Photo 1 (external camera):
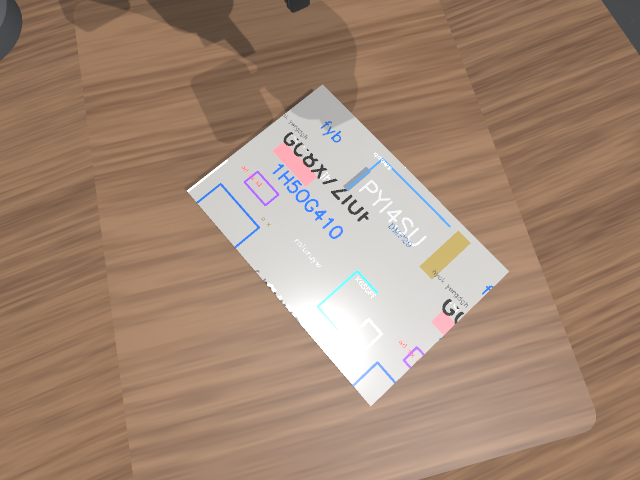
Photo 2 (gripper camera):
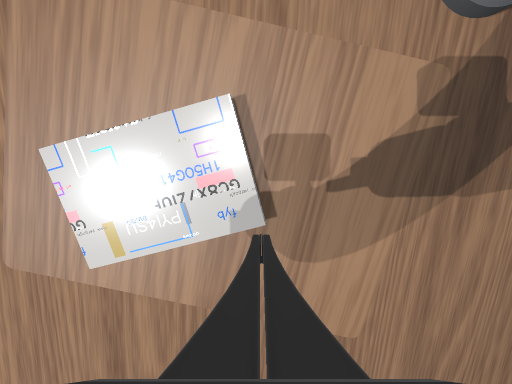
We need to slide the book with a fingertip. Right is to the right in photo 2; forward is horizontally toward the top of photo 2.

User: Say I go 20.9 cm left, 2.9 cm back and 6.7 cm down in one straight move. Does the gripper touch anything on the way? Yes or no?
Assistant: No
